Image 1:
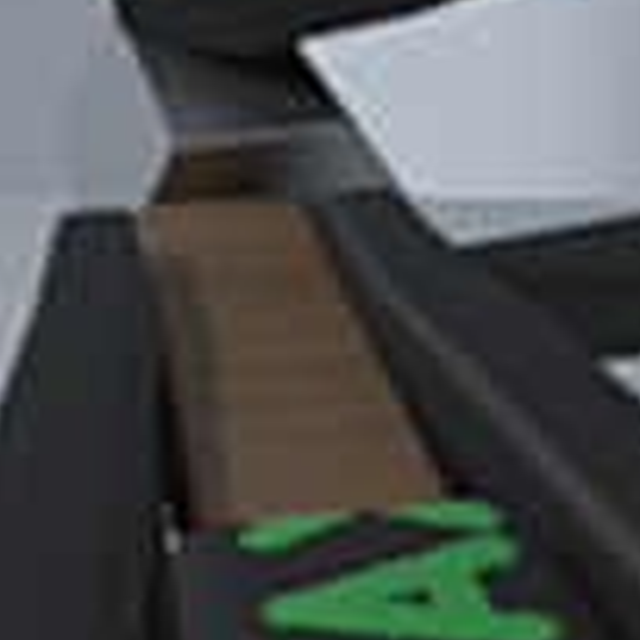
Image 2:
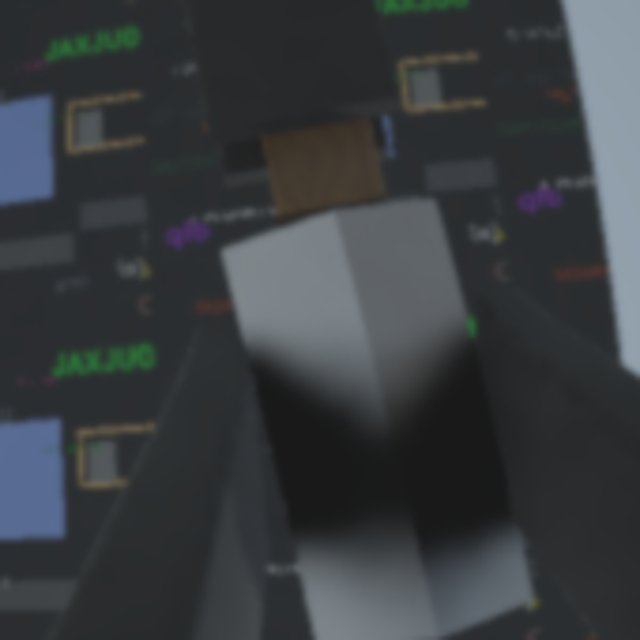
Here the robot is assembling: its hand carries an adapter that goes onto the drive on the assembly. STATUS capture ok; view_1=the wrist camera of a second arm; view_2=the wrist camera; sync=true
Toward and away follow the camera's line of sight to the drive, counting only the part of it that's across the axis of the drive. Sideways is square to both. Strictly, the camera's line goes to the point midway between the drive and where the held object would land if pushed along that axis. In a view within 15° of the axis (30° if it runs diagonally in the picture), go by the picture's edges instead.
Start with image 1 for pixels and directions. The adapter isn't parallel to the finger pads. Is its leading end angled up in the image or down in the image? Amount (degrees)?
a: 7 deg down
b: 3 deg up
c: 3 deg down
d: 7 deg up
a

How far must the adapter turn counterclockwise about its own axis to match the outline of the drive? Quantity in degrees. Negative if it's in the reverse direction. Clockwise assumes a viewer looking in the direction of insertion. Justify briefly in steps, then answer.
Across its leading end, its midline runs from (110, 303) to (441, 256)
Matched to the drive, that would run from (109, 296) to (441, 264)
So it's rolled about 3° clockwise
Answer: 3

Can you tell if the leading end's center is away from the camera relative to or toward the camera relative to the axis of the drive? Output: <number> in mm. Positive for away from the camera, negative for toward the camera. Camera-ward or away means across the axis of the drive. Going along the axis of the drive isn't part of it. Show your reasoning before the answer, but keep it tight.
Image 1: leading end at (278, 280), drive at (218, 281)
Image 2: leading end at (325, 235), drive at (331, 218)
Let g be the gap along the axis, d the offset away from image 1's camera, and s the offset to the right in image 1
s ≈ 4.3 mm
In image 1 it looks -1.3 mm out along the axis: 0.36 g - 0.93 d + 0.04 s = -1.3
In image 2 it looks 1.7 mm out along the axis: 0.97 g - 0.08 d - 0.22 s = 1.7
Solving: g = 3.0 mm, d = 2.7 mm
Answer: 2.7

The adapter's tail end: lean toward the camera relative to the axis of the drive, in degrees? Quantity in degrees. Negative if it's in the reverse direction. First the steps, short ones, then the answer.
Leading end at (278, 280)
30 mm back along its center line: (216, 150)
If it were straight, that would be at (230, 170)
The difference has a component of 23.7 px toward the camera
At about 10.28 px/mm, that's 23.7 / 10.28 = 2.3 mm
Its tail end leans asin(2.3 / 30) = 4° that way, so its leading end points away from the camera
Answer: 4
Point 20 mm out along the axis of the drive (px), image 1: (191, 202)
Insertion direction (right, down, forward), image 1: [-0.03, 0.35, -0.94]
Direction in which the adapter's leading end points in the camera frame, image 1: [0.02, 0.41, -0.91]
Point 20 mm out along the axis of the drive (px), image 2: (362, 381)
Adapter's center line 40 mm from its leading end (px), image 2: (408, 573)
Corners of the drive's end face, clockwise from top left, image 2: (277, 215), (386, 196), (380, 222), (281, 239)
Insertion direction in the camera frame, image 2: [-0.16, -0.98, 0.11]
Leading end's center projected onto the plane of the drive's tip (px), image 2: (320, 210)
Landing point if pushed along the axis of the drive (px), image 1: (283, 293)
